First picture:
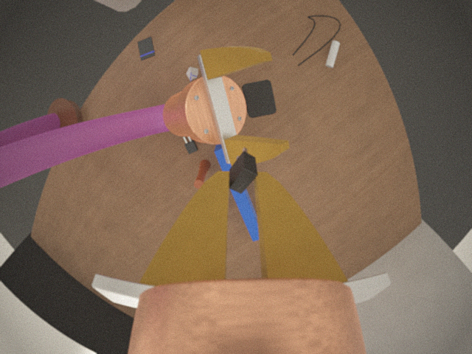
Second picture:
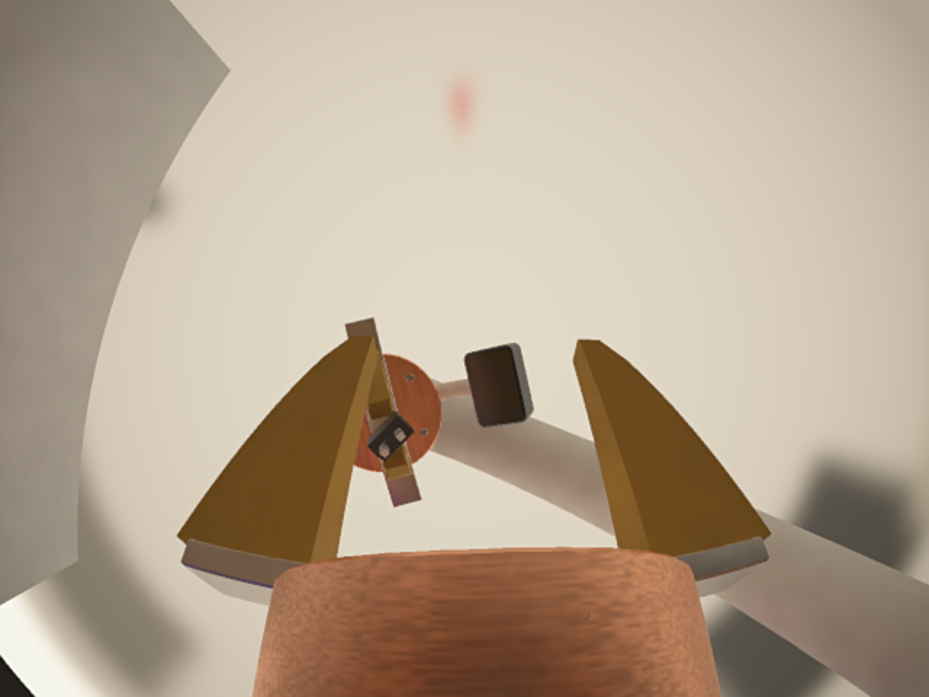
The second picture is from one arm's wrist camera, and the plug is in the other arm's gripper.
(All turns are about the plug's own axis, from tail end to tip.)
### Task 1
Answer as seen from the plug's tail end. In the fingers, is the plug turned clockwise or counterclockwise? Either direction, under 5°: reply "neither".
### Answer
clockwise
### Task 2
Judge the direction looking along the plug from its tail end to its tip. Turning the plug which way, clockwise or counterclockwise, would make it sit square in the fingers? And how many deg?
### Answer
counterclockwise, 31.1°
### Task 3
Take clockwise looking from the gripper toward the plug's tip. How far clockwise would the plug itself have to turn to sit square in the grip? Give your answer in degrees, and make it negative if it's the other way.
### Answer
-31.1
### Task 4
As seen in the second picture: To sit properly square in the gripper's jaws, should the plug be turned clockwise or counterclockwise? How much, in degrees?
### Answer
clockwise, 31.1°
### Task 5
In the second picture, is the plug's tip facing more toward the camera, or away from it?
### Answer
toward
